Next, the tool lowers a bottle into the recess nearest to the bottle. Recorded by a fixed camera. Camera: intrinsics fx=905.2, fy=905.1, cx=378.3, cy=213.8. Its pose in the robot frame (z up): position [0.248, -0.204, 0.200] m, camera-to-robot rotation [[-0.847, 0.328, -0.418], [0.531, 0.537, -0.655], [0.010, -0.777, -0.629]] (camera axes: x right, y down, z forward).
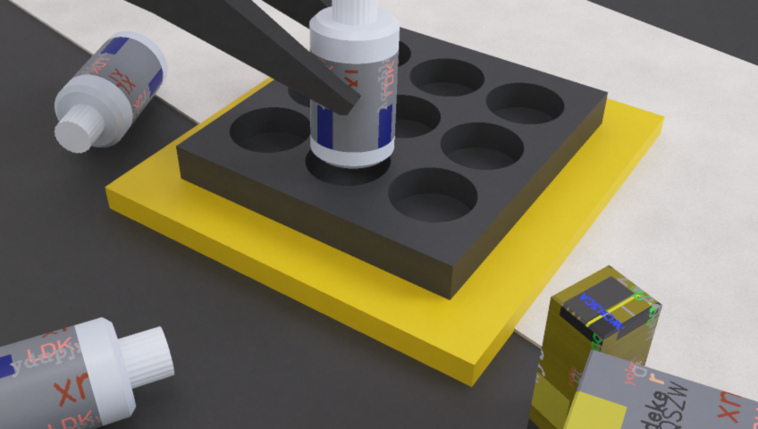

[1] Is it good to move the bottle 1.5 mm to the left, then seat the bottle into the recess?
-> Not yet. Swing the bottle's top 6.4 deg nearer to the camera, pivoting on its lower end. Then make that move, and guide it straight in.

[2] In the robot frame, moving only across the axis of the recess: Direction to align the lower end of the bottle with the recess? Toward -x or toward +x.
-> +x

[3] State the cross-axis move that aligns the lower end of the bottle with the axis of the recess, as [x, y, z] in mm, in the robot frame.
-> [1.0, -1.2, 0.0]

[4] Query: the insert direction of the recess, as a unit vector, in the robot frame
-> [0.00, 0.00, -1.00]

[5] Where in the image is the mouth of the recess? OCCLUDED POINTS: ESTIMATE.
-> x=348, y=160

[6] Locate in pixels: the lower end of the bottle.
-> x=352, y=150

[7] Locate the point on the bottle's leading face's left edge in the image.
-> x=316, y=150

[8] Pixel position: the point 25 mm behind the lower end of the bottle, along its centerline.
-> x=353, y=82

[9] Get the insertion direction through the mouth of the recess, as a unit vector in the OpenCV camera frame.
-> [-0.01, 0.78, 0.63]

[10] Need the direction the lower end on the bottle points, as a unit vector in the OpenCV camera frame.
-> [-0.03, 0.84, 0.54]

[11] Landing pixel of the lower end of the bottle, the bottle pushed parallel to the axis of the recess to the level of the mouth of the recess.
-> x=352, y=160
